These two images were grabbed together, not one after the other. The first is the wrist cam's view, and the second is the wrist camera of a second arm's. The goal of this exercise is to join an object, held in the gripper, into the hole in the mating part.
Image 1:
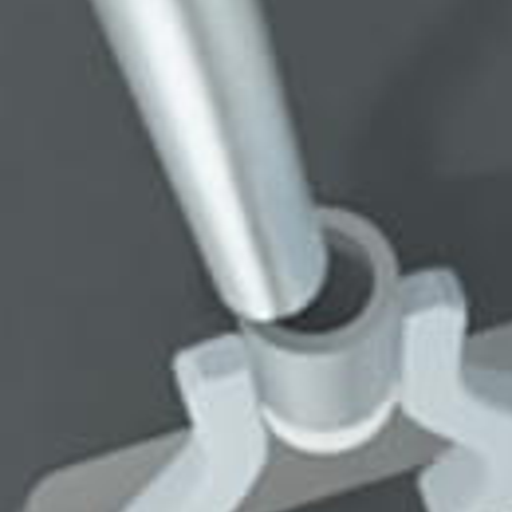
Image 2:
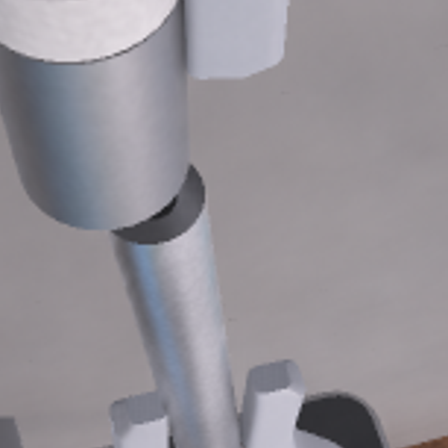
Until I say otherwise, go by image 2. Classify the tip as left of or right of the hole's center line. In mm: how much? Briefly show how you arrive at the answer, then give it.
Tip at (151, 197), hole at (103, 155)
Gap along the axis ≈ 5.4 mm
Pushed straight in, it lands at (148, 158)
Its miss has a component of 43.8 px right
Scale that way ≈ 11.06 px/mm
Offset = 43.8 / 11.06 = 4.0 mm
Final answer: Right, 4.0 mm

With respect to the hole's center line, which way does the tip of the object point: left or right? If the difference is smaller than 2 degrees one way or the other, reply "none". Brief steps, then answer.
Tip at (151, 197)
50 mm back along its center line: (202, 416)
If it were straight, that would be at (174, 421)
The difference has a component of 28.7 px right
At about 6.83 px/mm, that's 28.7 / 6.83 = 4.2 mm
Its tail end leans asin(4.2 / 50) = 5° that way, so its tip points left
Final answer: Left

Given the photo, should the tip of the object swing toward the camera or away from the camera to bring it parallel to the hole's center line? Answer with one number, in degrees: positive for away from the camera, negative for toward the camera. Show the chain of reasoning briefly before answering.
Tip at (151, 197)
50 mm back along its center line: (202, 416)
If it were straight, that would be at (174, 421)
The difference has a component of 1.0 px away from the camera
At about 6.29 px/mm, that's 1.0 / 6.29 = 0.2 mm
Its tail end leans asin(0.2 / 50) = 0° that way
Final answer: 0

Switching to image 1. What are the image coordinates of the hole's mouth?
(314, 280)

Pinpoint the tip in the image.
(270, 266)

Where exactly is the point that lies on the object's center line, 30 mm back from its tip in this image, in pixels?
(194, 47)

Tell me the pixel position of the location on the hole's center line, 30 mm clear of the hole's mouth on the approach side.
(291, 70)

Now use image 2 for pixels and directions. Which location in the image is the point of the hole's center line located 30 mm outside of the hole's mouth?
(131, 328)

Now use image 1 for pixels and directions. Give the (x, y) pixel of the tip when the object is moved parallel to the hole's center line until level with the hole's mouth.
(275, 296)

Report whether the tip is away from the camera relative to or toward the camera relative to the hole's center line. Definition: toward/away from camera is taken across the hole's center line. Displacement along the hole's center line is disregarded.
Toward

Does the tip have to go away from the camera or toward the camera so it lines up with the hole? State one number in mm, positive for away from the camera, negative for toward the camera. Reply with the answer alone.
1.0
